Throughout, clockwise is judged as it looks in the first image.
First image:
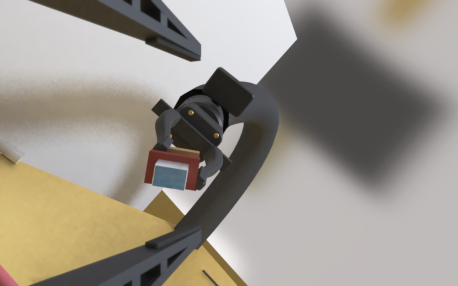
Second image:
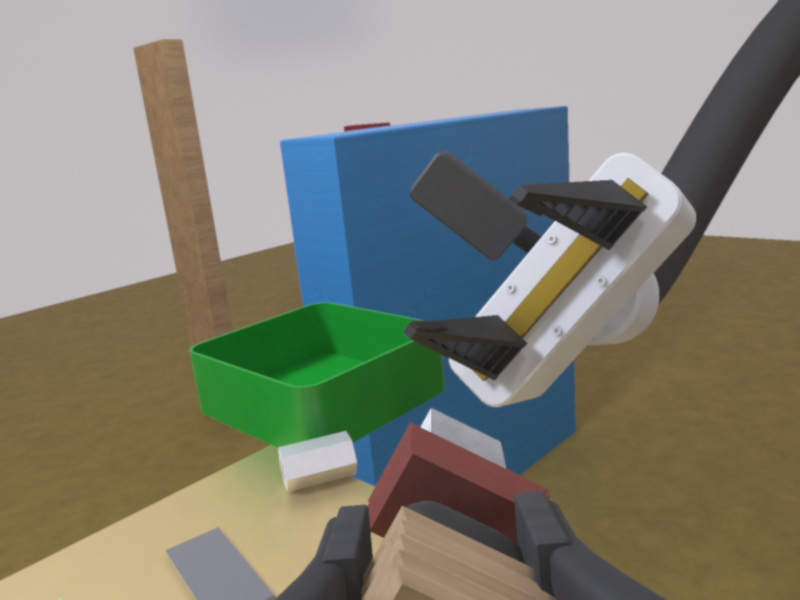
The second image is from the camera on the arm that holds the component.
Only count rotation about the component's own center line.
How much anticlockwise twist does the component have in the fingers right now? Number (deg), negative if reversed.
32

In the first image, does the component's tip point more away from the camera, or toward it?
Toward

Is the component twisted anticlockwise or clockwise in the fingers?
Anticlockwise

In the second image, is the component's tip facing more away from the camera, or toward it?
Away
